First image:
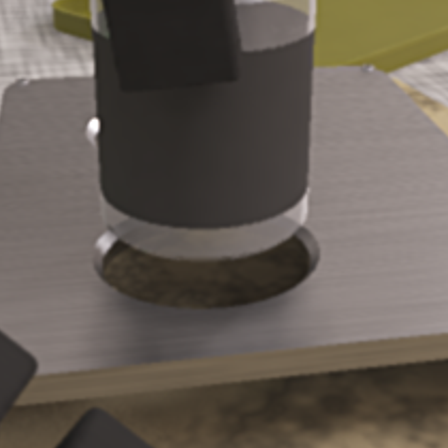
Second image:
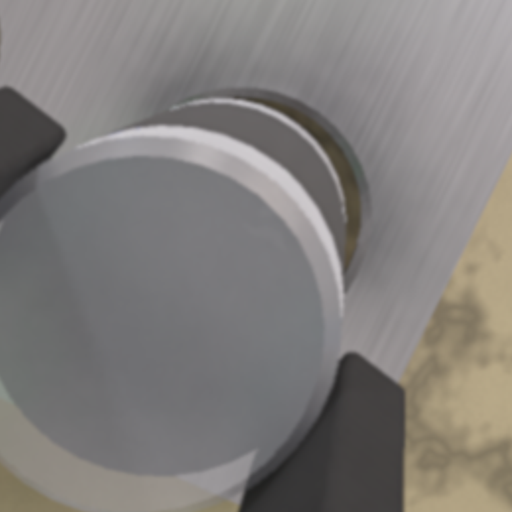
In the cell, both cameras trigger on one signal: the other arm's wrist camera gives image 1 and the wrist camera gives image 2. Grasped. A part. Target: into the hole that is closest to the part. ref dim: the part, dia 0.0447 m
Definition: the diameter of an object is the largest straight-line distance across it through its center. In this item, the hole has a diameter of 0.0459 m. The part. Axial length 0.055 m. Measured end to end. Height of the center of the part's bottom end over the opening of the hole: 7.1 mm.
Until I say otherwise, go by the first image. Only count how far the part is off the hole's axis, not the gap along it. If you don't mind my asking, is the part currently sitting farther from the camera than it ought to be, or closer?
farther
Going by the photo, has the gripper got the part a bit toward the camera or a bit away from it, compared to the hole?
A bit away from the camera, 2.5 mm.
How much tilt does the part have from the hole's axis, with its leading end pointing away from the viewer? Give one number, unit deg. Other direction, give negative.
+1
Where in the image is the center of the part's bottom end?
(205, 216)
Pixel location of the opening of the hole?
(207, 250)
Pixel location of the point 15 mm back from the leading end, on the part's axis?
(205, 153)
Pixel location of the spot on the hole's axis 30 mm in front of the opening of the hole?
(205, 122)
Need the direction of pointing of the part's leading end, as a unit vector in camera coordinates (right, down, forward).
[-0.04, 0.92, 0.39]
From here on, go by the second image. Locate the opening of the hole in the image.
(241, 217)
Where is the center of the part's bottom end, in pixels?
(222, 220)
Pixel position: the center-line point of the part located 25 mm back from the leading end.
(195, 259)
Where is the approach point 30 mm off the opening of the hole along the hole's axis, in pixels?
(210, 262)
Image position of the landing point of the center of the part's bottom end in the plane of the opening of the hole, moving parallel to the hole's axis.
(228, 212)
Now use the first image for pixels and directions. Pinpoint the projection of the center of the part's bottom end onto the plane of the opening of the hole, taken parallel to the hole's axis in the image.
(205, 244)
